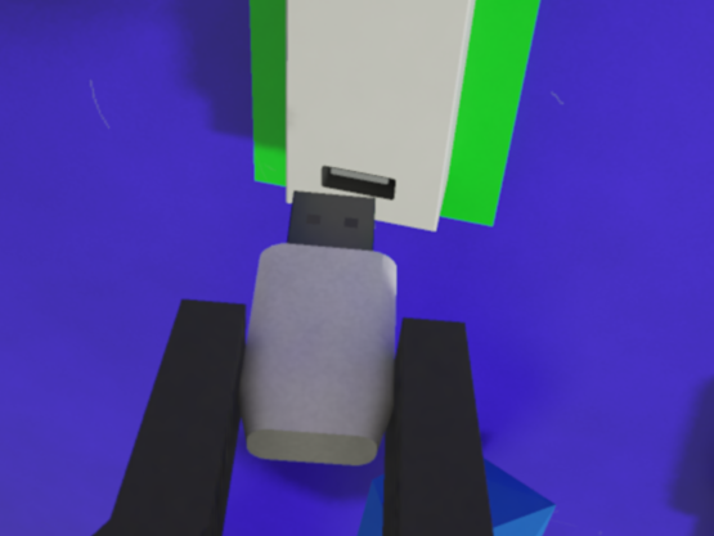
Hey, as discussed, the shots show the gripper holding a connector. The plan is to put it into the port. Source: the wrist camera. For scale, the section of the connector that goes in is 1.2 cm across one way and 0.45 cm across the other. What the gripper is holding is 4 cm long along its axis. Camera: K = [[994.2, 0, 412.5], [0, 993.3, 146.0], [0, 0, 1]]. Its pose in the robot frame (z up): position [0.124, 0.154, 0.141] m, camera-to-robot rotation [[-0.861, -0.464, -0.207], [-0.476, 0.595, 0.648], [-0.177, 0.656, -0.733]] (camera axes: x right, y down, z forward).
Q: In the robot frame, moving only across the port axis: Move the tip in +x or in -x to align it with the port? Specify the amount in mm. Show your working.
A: Move right ≈ 2.6 mm, along [-0.97, -0.24, 0.00]
Move away from the camera ≈ 11.9 mm, along [-0.24, 0.97, 0.00]
x: 2.6 × -0.97 + 11.9 × -0.24 = -5.4 mm
Final answer: -x, 5.4 mm
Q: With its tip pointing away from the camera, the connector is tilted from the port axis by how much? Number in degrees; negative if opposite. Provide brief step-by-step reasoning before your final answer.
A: If it were straight, the connector would be seen about 47° from end-on
It's seen about 45° from end-on
Its back end leans 47 - 45 = 2° towards the camera, so its tip points away from the camera
Final answer: 2
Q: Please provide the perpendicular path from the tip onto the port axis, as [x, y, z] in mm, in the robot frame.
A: [-5.3, 10.9, 0.0]
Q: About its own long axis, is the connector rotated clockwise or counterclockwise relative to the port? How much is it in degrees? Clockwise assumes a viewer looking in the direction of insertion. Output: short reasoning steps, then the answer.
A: Across its tip, its midline runs from (292, 200) to (374, 207)
Matched to the port, that would run from (292, 201) to (374, 206)
So it's rolled about 2° clockwise
Final answer: Clockwise, 2°
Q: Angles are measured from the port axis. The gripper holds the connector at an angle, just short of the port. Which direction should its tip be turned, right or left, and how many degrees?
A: Right, 10 degrees
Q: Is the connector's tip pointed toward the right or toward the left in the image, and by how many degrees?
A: Toward the left, 10°
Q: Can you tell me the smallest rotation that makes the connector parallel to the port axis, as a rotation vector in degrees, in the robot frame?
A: [-5, 9, 0]
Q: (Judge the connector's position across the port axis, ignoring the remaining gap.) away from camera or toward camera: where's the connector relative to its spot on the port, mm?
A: toward camera, 11.9 mm
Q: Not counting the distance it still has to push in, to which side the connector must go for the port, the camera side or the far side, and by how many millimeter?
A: To the far side, 11.9 mm.
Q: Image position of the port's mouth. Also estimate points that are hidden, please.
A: (358, 182)
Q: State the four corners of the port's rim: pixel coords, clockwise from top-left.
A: (321, 164), (396, 178), (394, 201), (320, 186)
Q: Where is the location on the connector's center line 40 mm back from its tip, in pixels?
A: (312, 446)
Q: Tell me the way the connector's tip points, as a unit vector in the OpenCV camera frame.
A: [0.00, -0.66, 0.75]
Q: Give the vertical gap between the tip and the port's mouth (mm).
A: 17.1 mm
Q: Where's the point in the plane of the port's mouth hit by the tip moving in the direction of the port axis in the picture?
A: (359, 128)
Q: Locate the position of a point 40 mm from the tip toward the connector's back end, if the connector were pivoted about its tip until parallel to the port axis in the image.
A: (252, 443)
